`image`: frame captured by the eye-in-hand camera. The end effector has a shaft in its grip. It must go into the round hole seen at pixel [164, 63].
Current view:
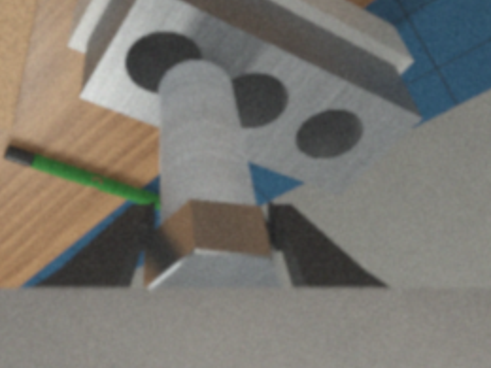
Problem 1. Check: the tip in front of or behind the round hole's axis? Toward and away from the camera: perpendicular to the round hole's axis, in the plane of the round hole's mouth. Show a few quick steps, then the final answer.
Tip at (195, 92), round hole at (164, 63)
Gap along the axis ≈ 2.5 mm
Pushed straight in, it lands at (195, 87)
Its miss has a component of 26.0 px away from the viewer
Scale that way ≈ 2.33 px/mm
Offset = 26.0 / 2.33 = 11.2 mm
So: behind
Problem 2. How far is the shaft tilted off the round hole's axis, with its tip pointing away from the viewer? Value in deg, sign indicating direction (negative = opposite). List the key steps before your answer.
Tip at (195, 92)
50 mm back along its center line: (206, 192)
If it were straight, that would be at (207, 204)
The difference has a component of 12.0 px toward the viewer
At about 2.34 px/mm, that's 12.0 / 2.34 = 5.1 mm
Its rear end leans asin(5.1 / 50) = 6° that way, so its tip points away from the viewer
So: 6
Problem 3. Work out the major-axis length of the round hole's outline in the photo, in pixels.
79 px
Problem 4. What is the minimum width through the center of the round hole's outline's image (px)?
63 px
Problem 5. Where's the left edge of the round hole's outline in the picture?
(124, 66)
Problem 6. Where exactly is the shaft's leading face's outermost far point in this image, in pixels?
(197, 121)
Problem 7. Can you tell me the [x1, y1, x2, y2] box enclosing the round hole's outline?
[124, 30, 203, 94]
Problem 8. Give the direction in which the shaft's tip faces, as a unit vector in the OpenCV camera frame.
[-0.08, -0.59, 0.80]
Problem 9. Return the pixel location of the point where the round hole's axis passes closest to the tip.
(164, 68)
